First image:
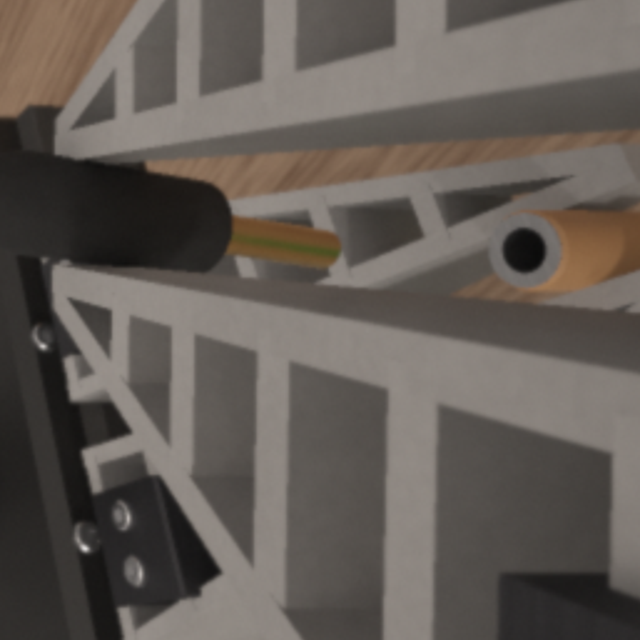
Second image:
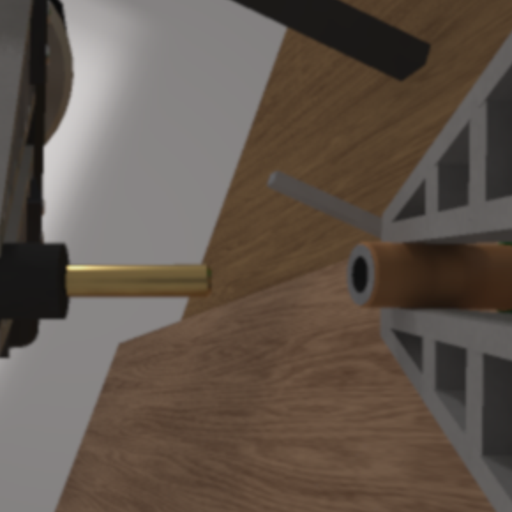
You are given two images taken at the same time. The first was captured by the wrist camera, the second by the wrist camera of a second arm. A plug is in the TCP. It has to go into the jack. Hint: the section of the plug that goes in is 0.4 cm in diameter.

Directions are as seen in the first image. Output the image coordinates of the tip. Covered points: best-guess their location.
(327, 250)
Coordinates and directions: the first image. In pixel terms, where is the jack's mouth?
(524, 250)
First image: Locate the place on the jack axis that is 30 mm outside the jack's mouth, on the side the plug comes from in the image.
(256, 248)
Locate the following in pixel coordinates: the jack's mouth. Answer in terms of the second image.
(360, 274)
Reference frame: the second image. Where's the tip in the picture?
(211, 280)
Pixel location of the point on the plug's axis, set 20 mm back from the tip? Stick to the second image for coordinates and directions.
(48, 281)
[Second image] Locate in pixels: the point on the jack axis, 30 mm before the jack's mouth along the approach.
(123, 269)
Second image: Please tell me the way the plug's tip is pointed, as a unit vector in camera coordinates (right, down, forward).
[0.99, -0.01, -0.16]
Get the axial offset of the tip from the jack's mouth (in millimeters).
20 mm
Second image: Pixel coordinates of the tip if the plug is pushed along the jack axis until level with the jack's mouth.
(370, 283)
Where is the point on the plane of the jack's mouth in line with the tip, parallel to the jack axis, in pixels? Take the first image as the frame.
(496, 251)
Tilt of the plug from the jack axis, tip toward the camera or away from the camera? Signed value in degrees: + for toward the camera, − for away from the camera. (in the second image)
13
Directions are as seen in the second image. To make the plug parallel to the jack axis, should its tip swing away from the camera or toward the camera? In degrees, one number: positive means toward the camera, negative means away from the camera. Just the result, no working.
-13
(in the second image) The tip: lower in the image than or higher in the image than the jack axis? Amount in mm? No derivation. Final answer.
lower, 1 mm
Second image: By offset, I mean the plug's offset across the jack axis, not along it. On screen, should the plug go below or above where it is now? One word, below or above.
above
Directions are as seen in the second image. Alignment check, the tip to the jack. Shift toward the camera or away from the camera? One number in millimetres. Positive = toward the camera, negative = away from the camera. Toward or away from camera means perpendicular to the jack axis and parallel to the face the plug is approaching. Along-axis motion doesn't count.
-3
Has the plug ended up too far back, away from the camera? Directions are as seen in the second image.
No
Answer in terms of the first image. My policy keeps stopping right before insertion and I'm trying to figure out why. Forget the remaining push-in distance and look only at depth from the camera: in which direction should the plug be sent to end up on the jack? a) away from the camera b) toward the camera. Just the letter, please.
b
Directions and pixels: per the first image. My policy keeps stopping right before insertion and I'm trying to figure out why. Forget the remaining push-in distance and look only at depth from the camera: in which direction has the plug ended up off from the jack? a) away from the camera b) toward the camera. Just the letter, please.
a
